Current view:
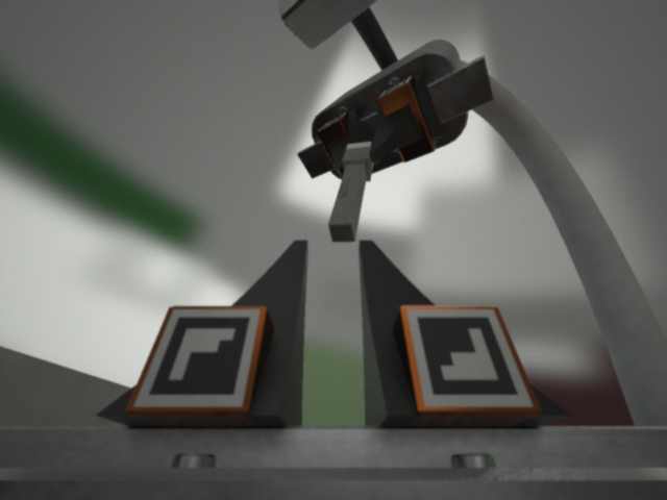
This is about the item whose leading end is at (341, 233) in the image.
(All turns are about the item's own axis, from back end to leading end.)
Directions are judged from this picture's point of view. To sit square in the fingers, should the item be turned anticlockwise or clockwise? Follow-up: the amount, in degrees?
21 deg anticlockwise

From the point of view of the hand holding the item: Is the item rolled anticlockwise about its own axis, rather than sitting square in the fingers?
Yes
